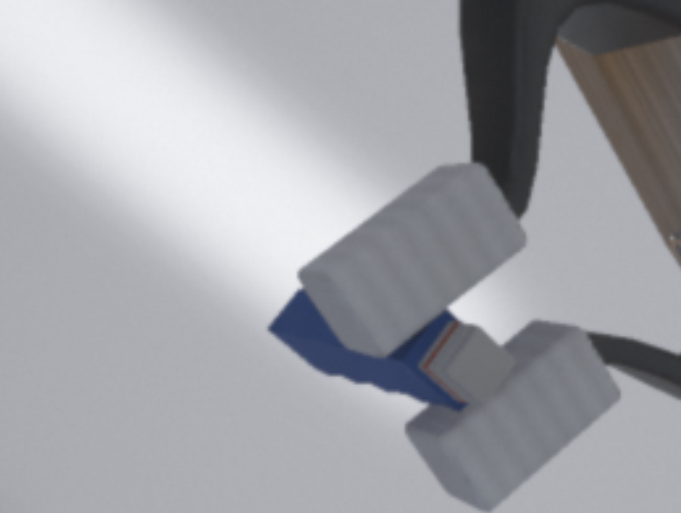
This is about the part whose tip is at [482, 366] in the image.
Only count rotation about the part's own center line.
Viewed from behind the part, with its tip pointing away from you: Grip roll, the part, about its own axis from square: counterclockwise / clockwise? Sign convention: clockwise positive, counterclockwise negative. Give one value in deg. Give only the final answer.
15
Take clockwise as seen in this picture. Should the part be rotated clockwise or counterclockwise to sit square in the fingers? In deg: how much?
15° clockwise
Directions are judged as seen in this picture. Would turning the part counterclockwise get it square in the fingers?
no
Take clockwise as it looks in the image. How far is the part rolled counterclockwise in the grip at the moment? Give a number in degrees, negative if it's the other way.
15
